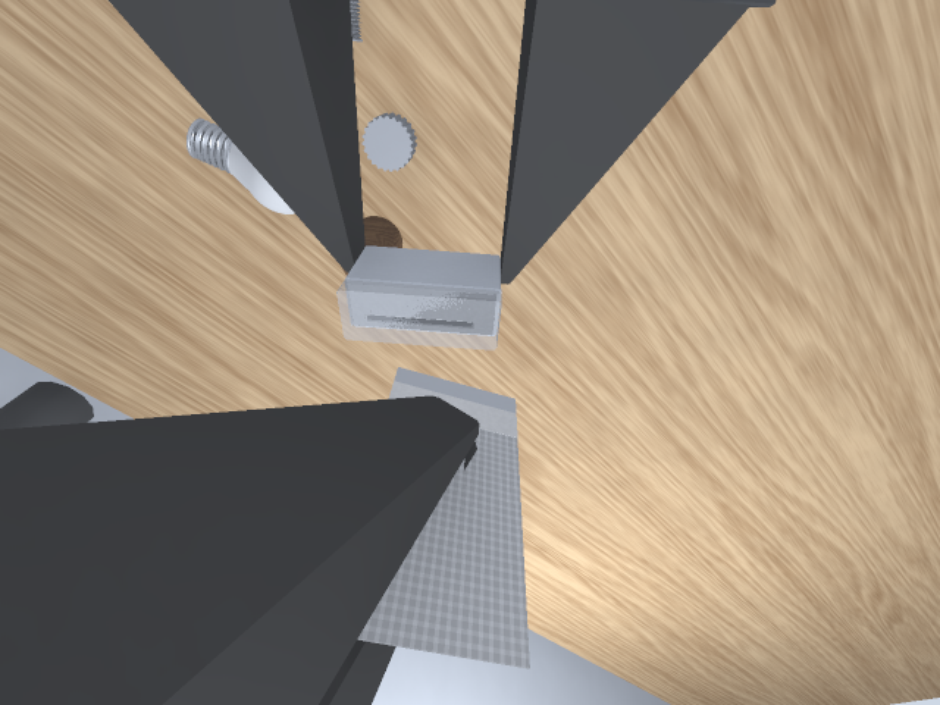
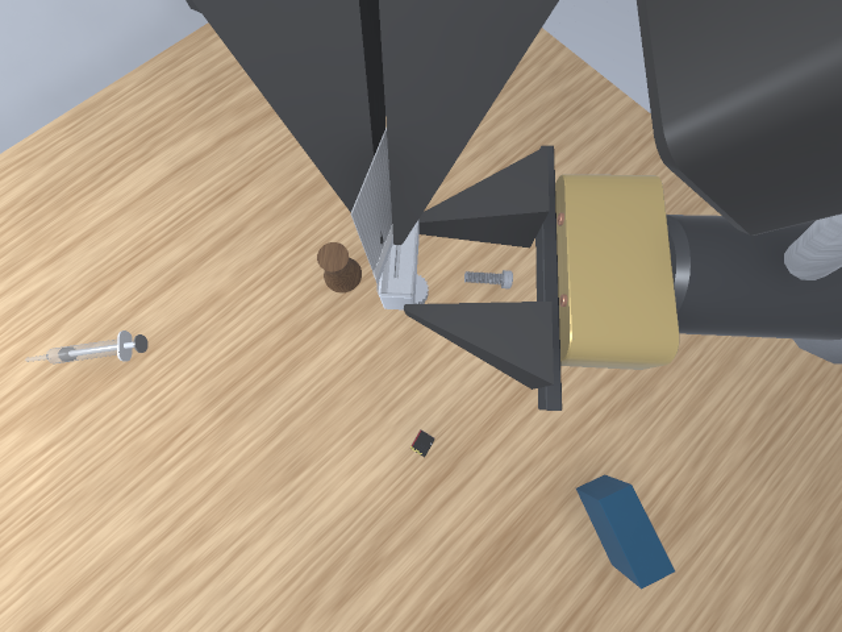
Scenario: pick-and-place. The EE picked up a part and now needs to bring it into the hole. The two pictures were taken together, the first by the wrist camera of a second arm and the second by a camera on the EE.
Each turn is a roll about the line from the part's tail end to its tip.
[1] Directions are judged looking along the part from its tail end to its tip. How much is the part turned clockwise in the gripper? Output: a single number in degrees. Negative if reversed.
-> 15
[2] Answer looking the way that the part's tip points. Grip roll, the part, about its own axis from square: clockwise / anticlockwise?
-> Clockwise
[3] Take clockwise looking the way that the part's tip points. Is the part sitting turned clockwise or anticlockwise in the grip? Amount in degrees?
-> 15° clockwise
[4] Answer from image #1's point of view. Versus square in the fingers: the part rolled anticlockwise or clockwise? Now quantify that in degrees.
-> 15° clockwise
